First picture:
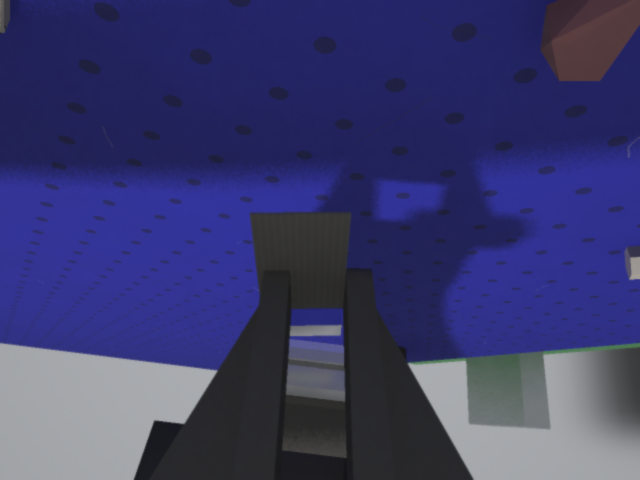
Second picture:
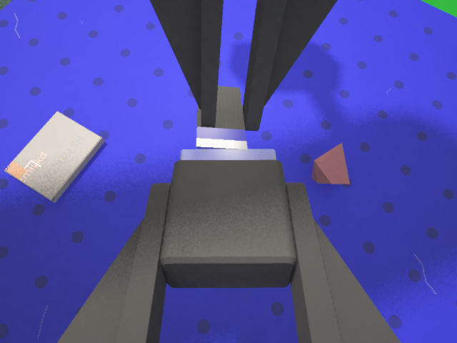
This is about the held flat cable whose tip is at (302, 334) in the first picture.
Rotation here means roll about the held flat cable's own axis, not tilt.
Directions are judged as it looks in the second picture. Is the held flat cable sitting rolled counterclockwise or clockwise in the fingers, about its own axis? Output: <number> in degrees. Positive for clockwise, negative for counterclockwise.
2
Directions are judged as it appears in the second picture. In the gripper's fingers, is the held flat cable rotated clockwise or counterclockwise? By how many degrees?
2° clockwise
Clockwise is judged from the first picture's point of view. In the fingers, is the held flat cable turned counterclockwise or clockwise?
Counterclockwise
